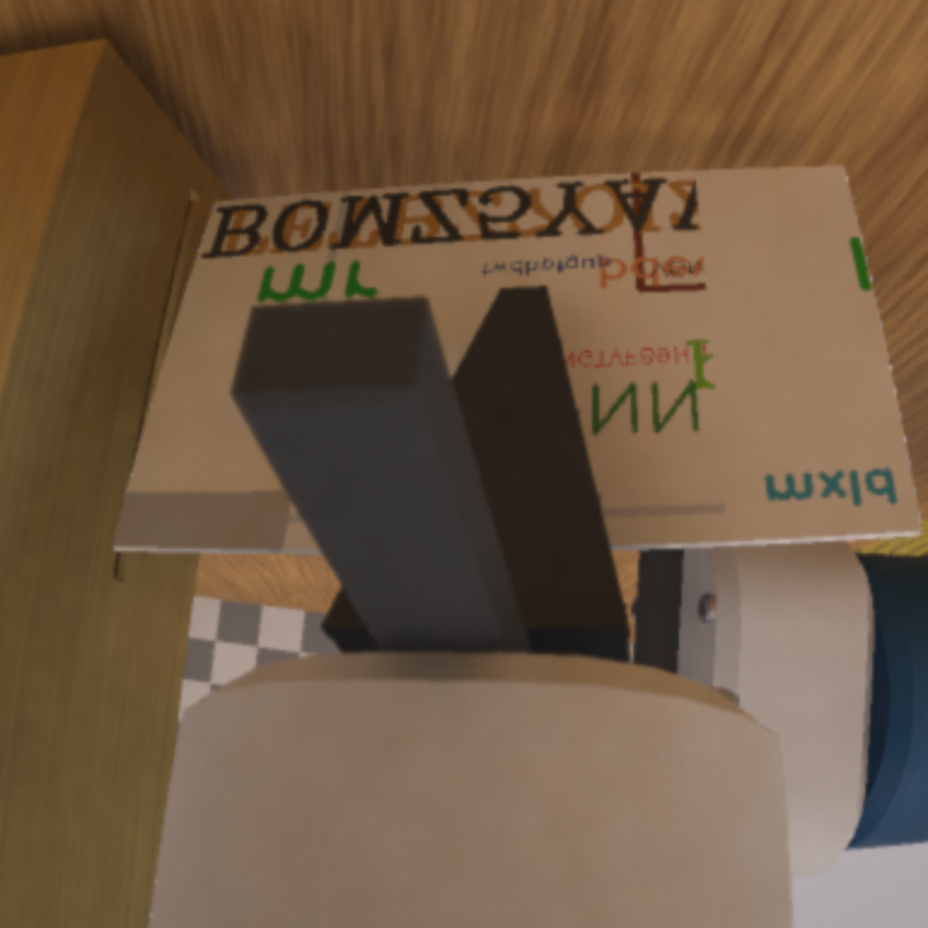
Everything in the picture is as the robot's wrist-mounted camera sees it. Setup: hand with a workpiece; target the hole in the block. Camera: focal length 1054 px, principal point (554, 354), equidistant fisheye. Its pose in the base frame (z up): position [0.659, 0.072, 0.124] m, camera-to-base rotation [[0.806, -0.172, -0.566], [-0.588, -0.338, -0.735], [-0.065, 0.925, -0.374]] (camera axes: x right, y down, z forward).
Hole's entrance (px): (154, 374)
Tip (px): (166, 356)
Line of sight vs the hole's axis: 58°
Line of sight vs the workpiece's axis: 64°
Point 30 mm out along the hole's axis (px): (362, 376)
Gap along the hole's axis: 6.6 mm
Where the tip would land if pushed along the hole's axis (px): (122, 356)
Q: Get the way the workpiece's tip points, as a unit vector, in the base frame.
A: [-0.86, 0.51, 0.07]
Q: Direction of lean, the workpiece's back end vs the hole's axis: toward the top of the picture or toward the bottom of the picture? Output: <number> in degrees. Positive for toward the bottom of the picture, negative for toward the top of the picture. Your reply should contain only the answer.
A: -2
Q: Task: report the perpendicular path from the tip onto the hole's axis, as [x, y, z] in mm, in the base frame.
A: [-3.8, -7.4, -0.7]
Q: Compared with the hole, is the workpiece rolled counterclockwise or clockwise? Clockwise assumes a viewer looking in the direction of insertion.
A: Clockwise
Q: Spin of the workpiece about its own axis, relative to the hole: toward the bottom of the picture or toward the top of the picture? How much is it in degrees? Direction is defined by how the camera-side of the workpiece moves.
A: Up, 16°
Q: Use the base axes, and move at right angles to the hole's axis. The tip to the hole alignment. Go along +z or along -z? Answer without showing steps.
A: -z
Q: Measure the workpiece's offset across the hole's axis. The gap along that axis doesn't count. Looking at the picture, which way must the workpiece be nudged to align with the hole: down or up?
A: Down
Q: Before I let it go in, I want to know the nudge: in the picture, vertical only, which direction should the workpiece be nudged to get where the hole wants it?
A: Down
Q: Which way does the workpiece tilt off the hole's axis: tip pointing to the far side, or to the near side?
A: Near side
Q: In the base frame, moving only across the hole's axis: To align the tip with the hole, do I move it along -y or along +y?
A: -y
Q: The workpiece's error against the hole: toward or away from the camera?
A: Toward
